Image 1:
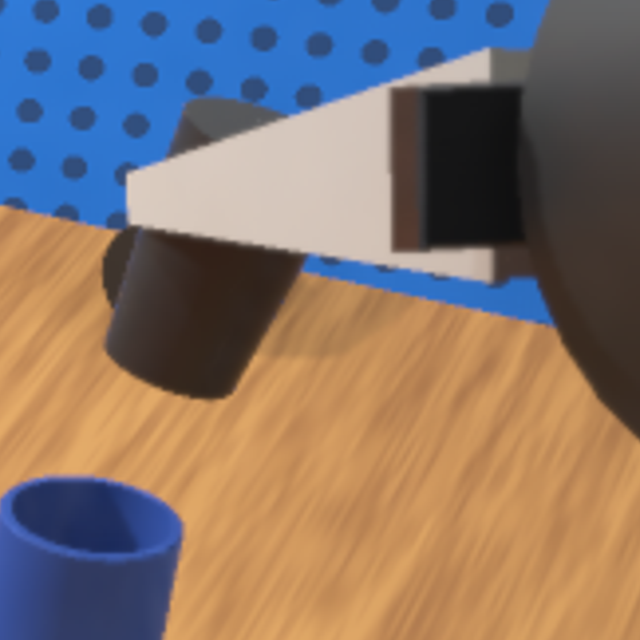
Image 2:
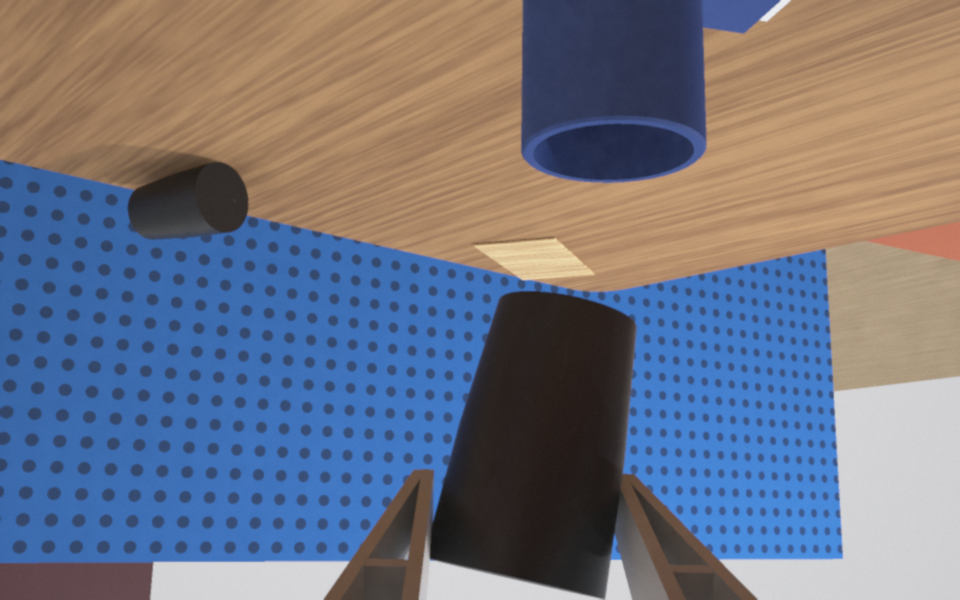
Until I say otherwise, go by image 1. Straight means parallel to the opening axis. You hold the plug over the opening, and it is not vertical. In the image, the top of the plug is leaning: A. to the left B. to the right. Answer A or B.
B
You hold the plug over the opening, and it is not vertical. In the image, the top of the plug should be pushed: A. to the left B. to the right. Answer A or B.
A
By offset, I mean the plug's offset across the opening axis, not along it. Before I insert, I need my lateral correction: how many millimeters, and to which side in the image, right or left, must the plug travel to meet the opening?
7 mm, left
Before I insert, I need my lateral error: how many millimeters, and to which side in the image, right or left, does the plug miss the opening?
7 mm, right
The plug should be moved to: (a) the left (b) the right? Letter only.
a
